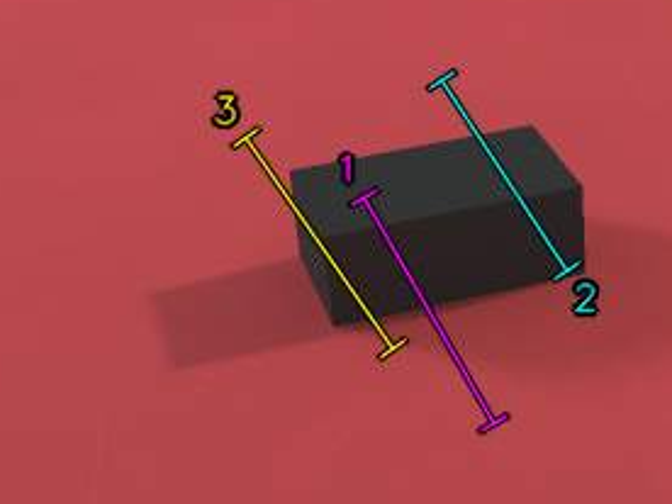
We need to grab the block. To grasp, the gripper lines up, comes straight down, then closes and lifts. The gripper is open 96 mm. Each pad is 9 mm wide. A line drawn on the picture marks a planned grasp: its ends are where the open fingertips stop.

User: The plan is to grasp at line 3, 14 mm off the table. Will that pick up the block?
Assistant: Yes.
